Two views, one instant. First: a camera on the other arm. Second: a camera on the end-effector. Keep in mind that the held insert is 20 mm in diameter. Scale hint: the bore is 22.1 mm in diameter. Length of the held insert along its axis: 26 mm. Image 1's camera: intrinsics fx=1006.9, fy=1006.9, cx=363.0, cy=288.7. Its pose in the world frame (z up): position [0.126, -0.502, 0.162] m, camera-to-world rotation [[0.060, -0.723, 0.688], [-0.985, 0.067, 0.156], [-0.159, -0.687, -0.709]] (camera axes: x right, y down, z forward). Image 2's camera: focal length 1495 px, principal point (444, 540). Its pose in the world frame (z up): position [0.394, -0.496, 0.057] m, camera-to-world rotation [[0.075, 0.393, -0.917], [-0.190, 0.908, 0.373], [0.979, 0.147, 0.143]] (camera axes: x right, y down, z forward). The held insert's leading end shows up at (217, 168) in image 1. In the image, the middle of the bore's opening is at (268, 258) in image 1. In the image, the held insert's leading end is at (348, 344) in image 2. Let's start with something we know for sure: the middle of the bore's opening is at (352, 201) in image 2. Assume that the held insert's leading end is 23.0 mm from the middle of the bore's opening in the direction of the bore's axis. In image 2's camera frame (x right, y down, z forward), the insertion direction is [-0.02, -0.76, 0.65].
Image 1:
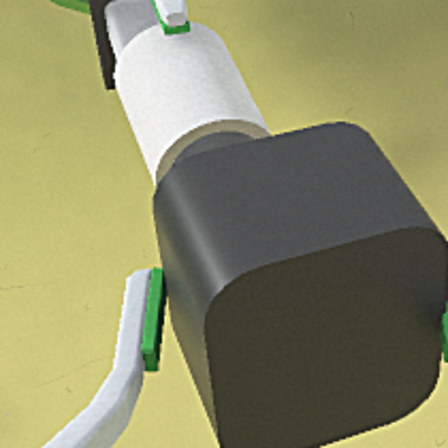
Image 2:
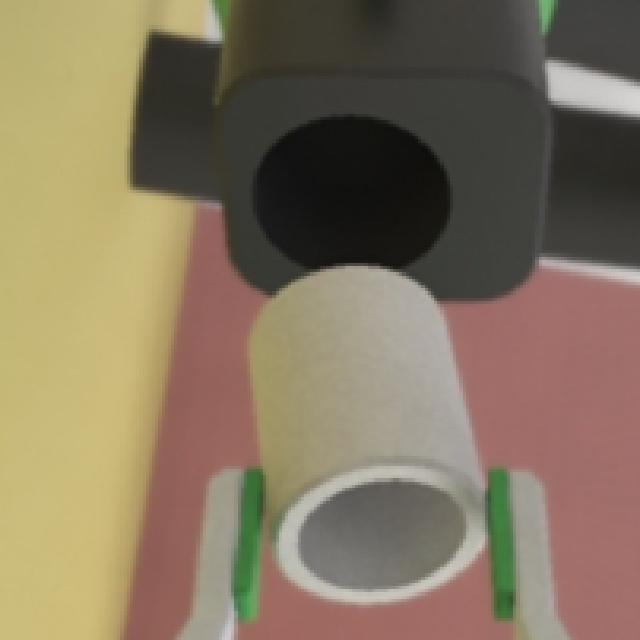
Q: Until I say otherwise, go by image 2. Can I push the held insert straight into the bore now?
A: No. Tilt the held insert's tail end 8° left, pivoting on its leading end. Then slide it straight in.
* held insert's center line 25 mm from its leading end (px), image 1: (172, 71)
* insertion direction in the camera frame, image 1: [0.39, 0.64, -0.66]
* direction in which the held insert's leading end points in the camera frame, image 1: [0.39, 0.74, -0.55]
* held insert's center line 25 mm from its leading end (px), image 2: (381, 530)
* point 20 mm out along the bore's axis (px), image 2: (348, 321)
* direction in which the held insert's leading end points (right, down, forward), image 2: [-0.16, -0.75, 0.64]
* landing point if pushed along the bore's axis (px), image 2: (352, 204)
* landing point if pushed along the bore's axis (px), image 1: (265, 259)
